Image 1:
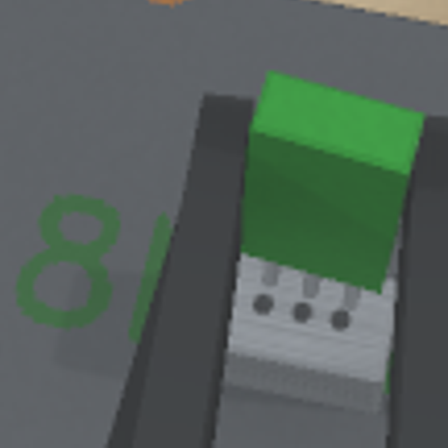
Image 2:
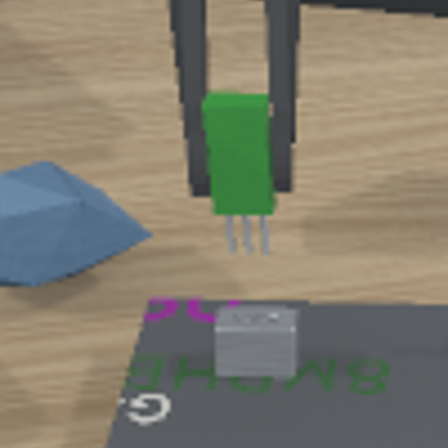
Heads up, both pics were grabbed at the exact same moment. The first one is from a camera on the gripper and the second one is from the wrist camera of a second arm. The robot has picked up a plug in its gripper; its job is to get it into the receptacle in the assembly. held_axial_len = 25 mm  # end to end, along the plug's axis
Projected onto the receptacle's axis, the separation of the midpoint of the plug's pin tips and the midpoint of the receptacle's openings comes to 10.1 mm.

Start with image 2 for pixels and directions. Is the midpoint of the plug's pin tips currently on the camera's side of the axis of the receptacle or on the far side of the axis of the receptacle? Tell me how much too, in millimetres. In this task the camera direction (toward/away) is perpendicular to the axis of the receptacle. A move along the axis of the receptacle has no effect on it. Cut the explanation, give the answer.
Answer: 1.6 mm to the far side

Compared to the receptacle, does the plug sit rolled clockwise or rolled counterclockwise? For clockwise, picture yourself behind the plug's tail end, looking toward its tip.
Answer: Clockwise

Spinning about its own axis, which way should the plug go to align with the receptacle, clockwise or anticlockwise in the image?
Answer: It should go anticlockwise.

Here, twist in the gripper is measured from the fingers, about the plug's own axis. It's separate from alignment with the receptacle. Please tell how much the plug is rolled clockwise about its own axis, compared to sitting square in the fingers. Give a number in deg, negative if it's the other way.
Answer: 10

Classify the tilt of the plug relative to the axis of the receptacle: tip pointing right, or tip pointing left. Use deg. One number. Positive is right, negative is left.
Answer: 3

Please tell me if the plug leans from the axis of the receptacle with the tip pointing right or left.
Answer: Right

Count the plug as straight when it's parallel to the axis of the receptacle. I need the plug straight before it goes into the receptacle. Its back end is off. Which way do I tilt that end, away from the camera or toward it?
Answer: Away from the camera.

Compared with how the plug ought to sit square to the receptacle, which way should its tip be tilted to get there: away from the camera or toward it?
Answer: Toward it
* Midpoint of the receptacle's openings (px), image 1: x=302, y=311
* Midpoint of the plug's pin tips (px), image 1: x=310, y=291
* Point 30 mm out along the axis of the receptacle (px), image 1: x=301, y=151
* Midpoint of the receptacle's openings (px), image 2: x=256, y=317
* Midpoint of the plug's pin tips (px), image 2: x=249, y=252
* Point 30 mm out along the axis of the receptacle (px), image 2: x=250, y=133
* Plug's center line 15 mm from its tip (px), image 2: x=241, y=163
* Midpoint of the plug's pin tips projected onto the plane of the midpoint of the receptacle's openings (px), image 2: x=251, y=312
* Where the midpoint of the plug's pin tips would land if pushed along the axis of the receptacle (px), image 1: x=309, y=337

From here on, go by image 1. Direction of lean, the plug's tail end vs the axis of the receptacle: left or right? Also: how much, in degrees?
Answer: 3 degrees right

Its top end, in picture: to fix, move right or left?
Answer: left

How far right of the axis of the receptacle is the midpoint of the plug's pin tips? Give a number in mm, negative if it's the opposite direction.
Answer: 0.5
